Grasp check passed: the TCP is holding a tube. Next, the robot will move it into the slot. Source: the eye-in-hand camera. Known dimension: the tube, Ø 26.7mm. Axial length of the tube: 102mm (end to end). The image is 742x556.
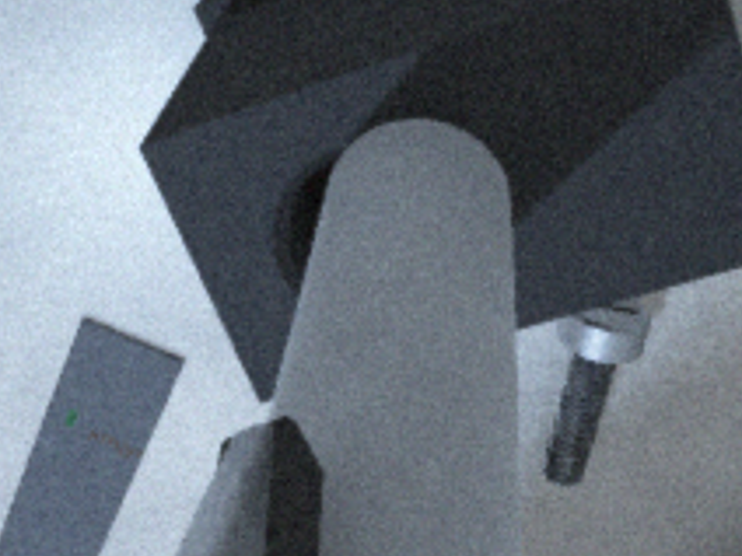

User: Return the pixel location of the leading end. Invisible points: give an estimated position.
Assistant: (418,202)
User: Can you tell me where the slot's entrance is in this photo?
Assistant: (375,240)
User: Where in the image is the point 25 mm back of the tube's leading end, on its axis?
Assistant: (410,278)
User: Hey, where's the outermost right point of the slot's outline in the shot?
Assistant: (465,253)
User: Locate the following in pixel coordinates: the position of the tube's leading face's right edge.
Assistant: (500,214)
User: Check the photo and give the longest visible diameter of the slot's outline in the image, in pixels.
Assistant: 181
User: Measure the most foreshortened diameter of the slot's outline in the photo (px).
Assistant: 162
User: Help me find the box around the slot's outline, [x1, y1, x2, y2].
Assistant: [285, 156, 466, 320]
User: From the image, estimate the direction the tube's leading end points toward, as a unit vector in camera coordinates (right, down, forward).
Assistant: [0.13, -0.55, 0.83]
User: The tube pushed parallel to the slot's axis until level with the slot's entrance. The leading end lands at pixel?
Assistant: (419,196)
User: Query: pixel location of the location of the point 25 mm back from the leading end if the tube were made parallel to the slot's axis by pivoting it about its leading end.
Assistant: (410,278)
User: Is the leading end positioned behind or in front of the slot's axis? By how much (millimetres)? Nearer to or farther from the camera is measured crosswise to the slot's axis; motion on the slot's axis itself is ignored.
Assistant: 8.1 mm in front
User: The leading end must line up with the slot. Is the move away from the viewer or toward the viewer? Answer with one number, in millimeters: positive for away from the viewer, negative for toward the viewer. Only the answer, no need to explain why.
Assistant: 8.1
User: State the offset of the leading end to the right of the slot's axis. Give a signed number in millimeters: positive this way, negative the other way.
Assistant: 5.6
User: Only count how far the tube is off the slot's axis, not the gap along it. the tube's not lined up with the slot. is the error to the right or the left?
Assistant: to the right
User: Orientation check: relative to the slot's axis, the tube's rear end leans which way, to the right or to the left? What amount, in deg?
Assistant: 0°
